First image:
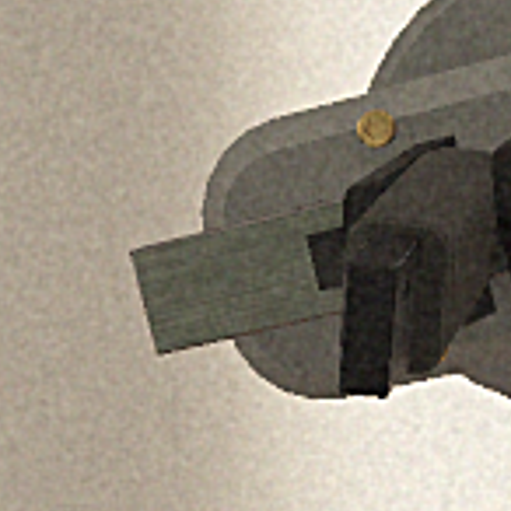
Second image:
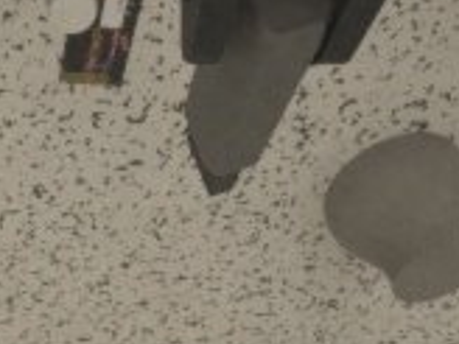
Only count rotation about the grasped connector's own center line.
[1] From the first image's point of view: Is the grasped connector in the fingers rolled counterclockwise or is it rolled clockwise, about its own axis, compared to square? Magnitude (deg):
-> 20° clockwise
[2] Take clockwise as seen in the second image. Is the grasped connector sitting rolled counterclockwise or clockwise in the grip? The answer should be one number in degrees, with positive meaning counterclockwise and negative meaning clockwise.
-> +20
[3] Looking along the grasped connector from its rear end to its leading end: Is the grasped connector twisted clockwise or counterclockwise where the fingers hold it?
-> Counterclockwise
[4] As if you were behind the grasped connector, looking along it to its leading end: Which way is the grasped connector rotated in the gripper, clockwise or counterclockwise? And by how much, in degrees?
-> 20° counterclockwise
